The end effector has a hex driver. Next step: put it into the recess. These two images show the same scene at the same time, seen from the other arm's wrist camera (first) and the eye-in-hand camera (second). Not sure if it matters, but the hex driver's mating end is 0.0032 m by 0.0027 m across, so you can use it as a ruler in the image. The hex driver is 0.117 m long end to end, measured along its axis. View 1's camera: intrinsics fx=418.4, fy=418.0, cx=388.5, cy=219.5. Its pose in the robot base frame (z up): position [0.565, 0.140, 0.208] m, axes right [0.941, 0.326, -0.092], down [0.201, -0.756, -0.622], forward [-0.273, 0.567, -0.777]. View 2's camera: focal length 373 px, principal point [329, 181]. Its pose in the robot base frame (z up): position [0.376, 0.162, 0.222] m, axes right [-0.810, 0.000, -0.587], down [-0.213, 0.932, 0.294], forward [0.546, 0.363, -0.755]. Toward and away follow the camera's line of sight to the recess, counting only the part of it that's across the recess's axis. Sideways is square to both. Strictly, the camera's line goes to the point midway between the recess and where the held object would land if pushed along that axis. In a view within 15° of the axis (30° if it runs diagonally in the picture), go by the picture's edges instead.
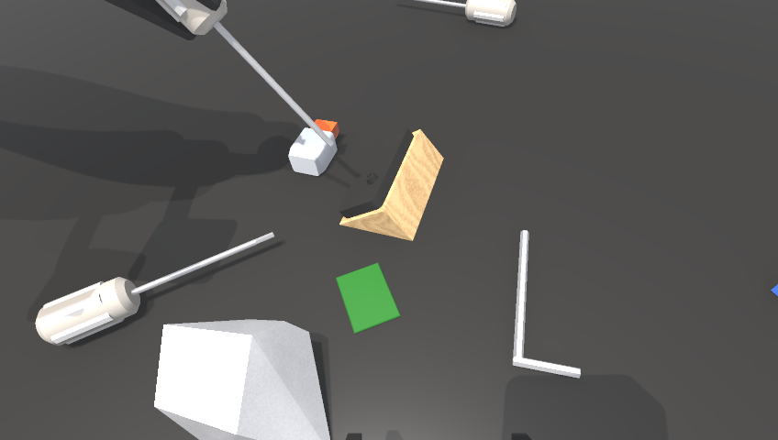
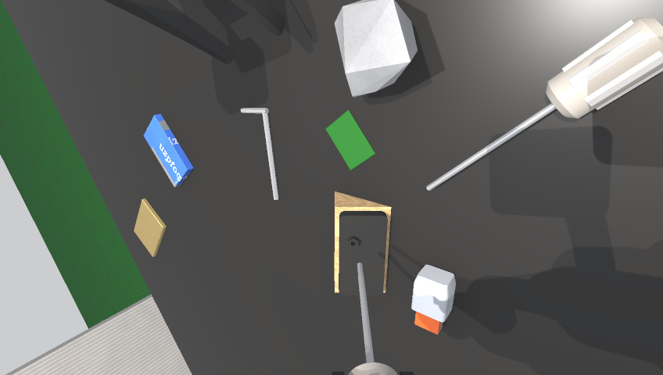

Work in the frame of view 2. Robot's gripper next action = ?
Move the hex driver 2.3 mm left and 2.0 mm away from the camera. Then guide it straight in.
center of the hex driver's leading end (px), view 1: [331, 145]
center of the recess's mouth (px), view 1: [369, 175]
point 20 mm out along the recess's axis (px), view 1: [345, 150]
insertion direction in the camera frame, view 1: [0.62, 0.62, 0.47]
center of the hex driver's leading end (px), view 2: [359, 264]
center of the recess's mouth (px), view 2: [353, 243]
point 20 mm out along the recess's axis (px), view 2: [355, 260]
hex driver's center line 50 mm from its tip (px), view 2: [366, 328]
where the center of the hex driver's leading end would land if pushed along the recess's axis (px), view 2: [356, 240]
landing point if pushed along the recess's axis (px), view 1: [365, 179]
